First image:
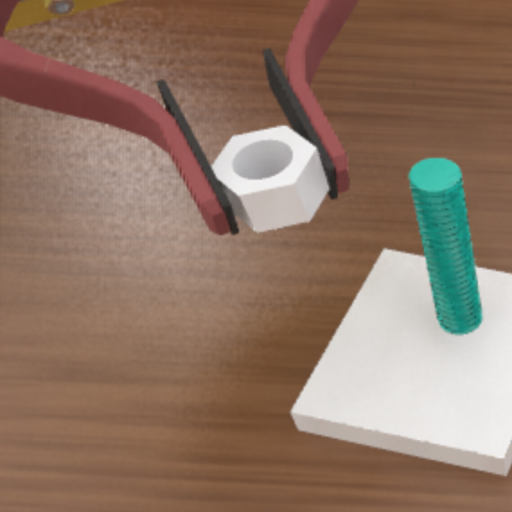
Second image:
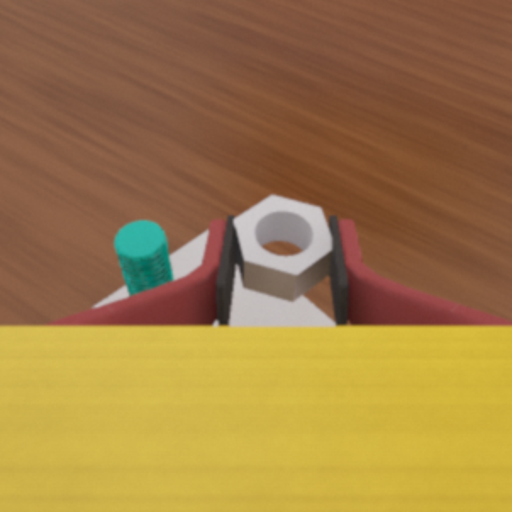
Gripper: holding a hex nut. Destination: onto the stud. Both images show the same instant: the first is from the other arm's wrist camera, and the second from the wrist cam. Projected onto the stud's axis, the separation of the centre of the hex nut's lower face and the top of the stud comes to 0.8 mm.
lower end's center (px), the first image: (280, 198)
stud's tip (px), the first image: (434, 173)
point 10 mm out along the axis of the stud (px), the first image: (426, 126)
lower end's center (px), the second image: (280, 262)
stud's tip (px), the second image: (139, 238)
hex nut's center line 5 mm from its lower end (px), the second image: (282, 245)
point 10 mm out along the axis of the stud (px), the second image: (131, 202)
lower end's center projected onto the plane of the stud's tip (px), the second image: (280, 265)
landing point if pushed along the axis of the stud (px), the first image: (281, 202)

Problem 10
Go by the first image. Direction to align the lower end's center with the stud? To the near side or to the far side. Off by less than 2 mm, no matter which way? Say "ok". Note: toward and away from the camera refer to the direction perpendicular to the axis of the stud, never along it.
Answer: ok

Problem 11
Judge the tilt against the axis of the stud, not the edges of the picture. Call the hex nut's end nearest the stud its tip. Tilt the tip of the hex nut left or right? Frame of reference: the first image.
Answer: Left

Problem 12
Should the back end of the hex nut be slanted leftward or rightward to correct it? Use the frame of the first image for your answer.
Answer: It should be slanted rightward.

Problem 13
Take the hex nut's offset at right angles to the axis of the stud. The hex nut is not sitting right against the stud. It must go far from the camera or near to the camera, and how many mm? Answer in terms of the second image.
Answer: Far from the camera, by 11 mm.
